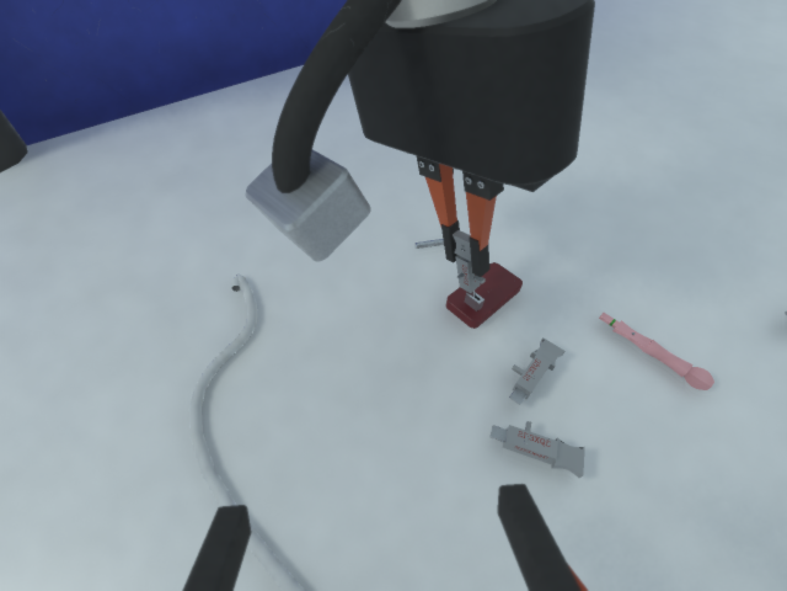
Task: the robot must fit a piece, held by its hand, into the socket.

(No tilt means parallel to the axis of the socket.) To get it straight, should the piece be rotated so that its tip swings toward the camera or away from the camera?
Away from the camera

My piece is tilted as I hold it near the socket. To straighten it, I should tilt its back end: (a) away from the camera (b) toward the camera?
b

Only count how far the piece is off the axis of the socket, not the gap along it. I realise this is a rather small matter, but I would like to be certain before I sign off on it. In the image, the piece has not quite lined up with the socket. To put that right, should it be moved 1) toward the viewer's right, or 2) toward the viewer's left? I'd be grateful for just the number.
1

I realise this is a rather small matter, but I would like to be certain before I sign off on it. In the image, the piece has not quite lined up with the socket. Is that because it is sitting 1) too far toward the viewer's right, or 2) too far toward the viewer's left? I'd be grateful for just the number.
2

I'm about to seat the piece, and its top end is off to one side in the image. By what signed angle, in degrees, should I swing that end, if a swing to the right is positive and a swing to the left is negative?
14°
